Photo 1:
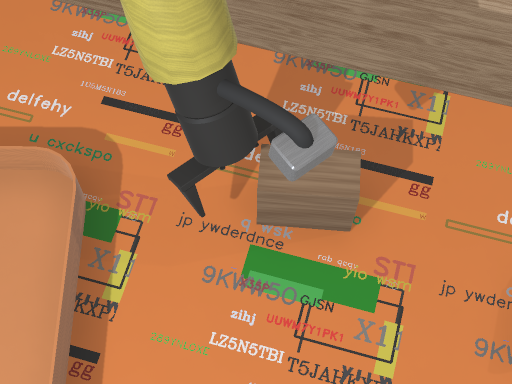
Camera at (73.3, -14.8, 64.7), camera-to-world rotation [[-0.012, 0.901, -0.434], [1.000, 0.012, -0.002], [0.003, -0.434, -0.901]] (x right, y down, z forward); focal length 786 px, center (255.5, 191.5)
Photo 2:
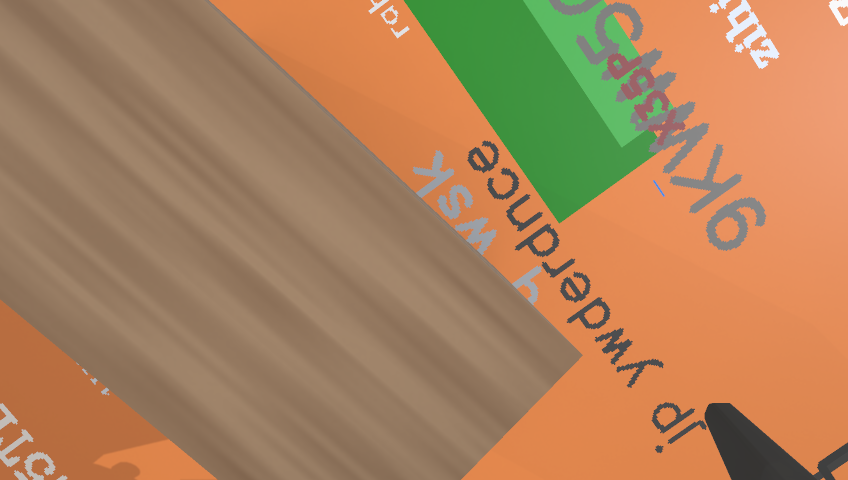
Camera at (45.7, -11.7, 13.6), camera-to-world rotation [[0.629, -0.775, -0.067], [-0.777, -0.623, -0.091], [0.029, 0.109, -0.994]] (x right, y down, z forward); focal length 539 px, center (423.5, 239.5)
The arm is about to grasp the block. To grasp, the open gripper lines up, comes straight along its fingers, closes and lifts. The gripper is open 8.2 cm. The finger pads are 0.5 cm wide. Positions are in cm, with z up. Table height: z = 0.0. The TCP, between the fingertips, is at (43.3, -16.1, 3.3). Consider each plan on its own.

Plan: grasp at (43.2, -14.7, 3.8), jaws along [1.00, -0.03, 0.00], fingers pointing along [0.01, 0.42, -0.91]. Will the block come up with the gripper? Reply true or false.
false

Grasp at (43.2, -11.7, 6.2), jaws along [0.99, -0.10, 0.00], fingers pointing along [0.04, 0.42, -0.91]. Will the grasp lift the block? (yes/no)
yes
